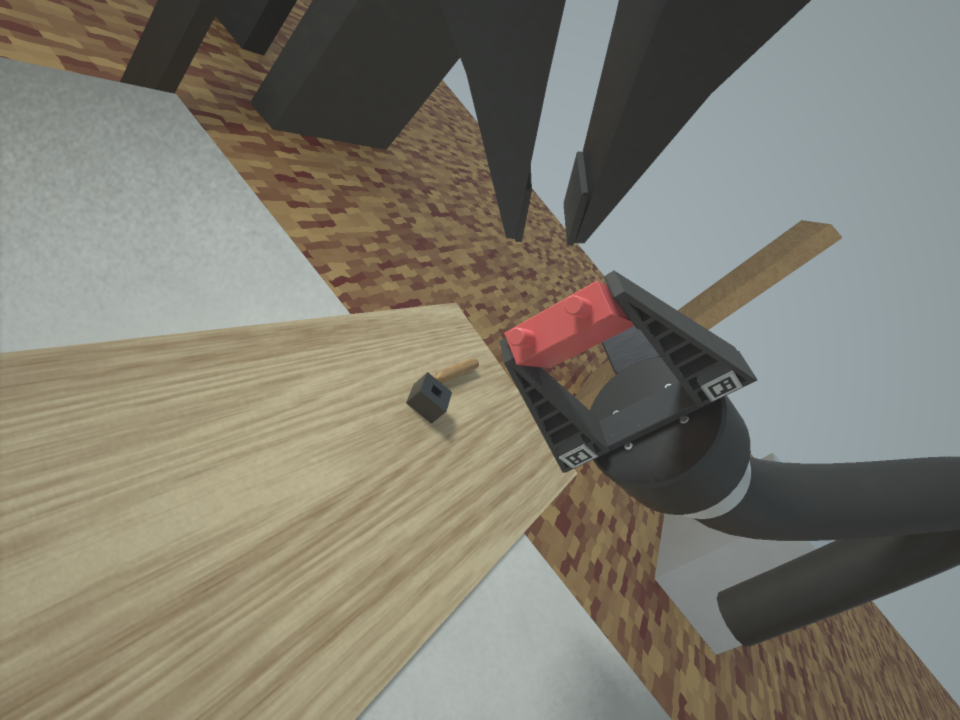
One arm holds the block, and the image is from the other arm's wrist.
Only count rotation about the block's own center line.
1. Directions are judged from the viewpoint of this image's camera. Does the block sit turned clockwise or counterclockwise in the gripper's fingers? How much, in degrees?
Clockwise, 4.3 deg
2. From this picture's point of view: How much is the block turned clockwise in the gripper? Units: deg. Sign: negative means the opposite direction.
4.3
